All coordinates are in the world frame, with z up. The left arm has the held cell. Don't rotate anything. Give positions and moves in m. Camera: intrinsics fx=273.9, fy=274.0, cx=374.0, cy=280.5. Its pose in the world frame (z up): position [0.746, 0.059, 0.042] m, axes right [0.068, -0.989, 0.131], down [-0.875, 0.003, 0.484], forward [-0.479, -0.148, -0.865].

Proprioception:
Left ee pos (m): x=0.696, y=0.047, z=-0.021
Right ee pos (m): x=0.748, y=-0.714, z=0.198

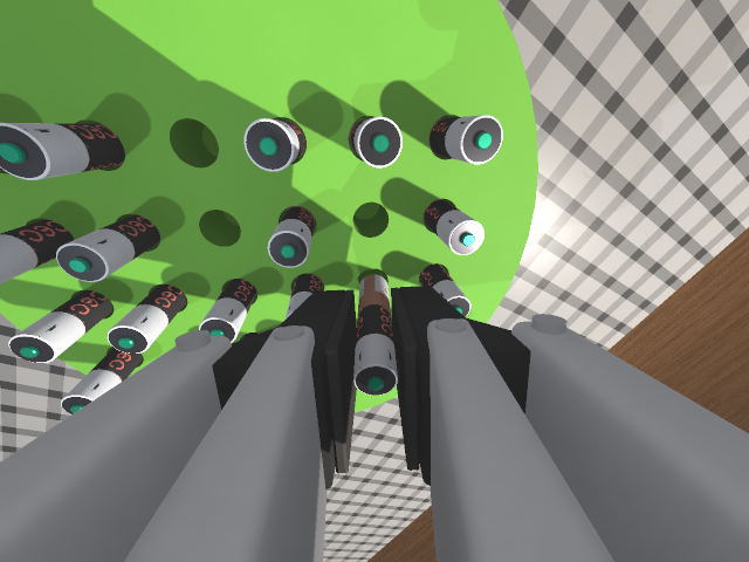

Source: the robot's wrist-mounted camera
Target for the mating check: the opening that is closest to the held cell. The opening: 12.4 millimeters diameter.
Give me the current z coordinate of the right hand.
0.198 m
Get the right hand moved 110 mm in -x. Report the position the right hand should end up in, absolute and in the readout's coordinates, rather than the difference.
x=0.638, y=-0.714, z=0.198
